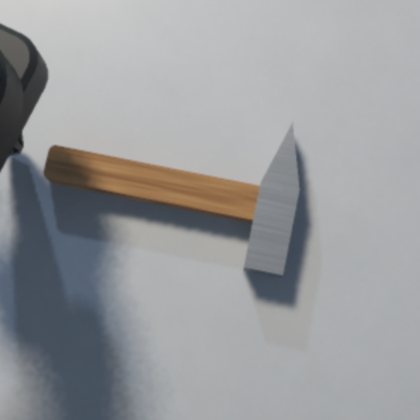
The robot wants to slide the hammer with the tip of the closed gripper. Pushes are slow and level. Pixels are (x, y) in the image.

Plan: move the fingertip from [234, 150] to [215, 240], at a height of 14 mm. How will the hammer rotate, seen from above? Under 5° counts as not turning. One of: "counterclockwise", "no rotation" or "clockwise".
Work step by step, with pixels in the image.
In the image, it goes mostly down.
The center of mass is at [263, 210].
The push's line passes left of the center of mass.
Pushing down, left of the center of mass, turns it counterclockwise.
Answer: counterclockwise
